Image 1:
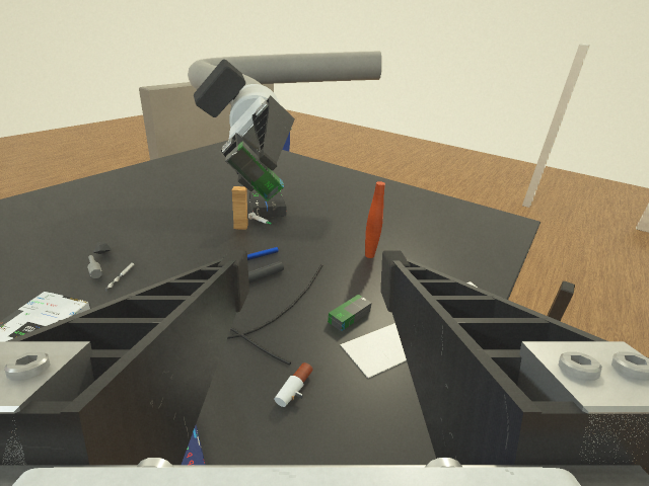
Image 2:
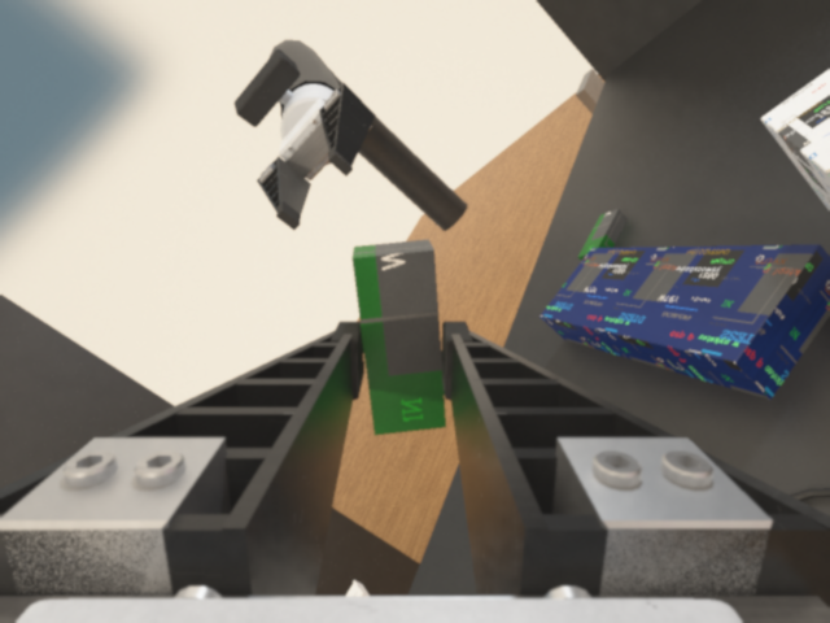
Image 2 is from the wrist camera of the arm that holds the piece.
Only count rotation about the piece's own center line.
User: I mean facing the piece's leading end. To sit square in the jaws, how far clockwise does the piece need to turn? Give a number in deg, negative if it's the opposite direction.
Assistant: -5

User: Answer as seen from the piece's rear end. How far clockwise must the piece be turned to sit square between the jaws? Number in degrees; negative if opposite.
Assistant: 5

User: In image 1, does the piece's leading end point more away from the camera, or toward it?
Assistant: toward

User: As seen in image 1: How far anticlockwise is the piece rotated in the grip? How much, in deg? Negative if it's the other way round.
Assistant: -5
